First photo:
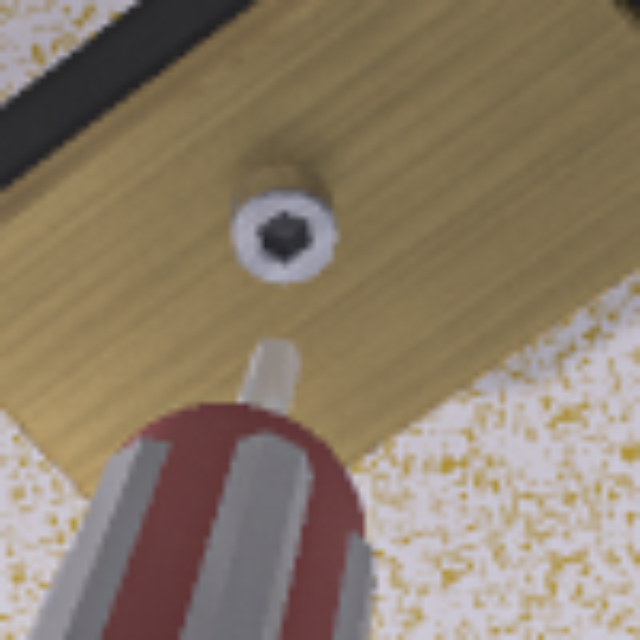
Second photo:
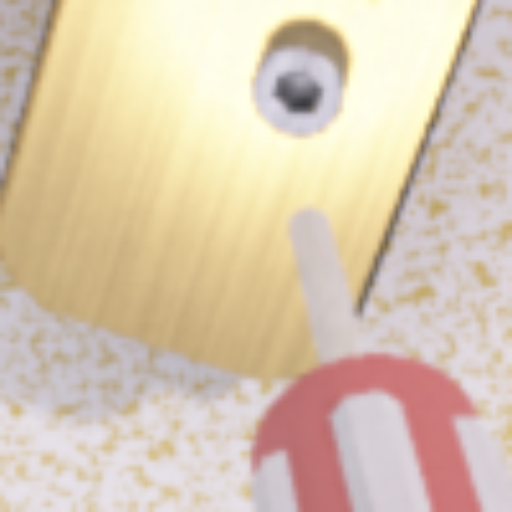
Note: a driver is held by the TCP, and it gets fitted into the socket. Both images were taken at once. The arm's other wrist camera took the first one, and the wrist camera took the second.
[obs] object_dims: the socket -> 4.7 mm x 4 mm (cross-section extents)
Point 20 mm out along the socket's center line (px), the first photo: x=299, y=341
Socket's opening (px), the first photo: x=285, y=238
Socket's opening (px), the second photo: x=297, y=95
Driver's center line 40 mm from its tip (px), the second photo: x=371, y=464
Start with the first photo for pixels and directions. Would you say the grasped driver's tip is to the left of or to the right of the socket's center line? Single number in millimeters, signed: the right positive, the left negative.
-1.9
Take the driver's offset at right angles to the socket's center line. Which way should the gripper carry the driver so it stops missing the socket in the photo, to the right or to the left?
It should carry it to the right.
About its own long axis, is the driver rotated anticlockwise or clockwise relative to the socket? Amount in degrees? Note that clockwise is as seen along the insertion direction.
Hard to tell from this view: probably between 12 deg anticlockwise and 45 deg anticlockwise. A closer look or another angle would help.
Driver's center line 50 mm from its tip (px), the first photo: x=210, y=599
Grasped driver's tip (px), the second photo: x=308, y=223
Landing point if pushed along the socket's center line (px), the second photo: x=333, y=109
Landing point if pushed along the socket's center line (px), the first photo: x=259, y=207
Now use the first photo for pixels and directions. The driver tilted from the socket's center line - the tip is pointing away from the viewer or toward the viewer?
Away
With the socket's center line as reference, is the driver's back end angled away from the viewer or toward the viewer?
Toward
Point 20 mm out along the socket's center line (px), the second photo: x=277, y=170
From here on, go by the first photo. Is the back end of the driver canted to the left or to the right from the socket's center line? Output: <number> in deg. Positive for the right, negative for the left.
-6
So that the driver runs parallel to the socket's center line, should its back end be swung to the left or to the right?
Right
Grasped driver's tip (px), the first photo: x=276, y=357
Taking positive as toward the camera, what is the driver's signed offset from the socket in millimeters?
+3.3 mm
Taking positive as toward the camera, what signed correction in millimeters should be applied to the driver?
-3.3 mm
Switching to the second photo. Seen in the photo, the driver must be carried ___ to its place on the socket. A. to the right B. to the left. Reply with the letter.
B
